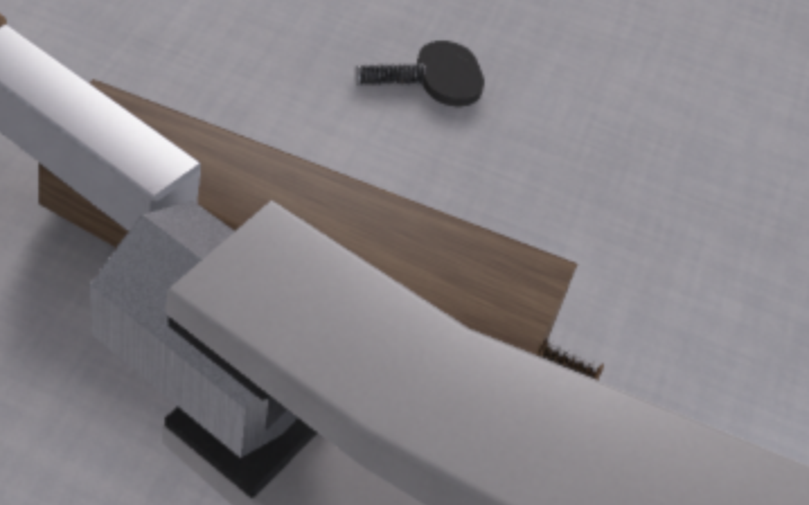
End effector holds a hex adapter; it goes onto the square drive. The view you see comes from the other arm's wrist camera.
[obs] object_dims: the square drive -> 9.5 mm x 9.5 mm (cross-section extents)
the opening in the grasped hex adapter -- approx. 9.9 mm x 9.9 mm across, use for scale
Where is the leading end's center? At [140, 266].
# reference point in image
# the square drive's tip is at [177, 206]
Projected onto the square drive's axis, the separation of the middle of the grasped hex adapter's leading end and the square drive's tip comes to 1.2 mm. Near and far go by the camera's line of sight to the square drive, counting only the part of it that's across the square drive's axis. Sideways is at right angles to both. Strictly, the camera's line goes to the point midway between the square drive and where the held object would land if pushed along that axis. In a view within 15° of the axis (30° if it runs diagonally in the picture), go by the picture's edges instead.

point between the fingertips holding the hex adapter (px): [215, 326]
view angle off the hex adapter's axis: 66 degrees
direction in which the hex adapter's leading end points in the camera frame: [-0.73, -0.50, 0.46]
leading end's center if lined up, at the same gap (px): [183, 211]
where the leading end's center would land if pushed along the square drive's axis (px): [134, 261]
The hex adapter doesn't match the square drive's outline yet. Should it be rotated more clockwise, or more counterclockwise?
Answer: It should be rotated more clockwise.
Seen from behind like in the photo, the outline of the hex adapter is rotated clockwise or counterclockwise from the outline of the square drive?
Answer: counterclockwise
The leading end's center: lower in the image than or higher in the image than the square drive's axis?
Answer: lower
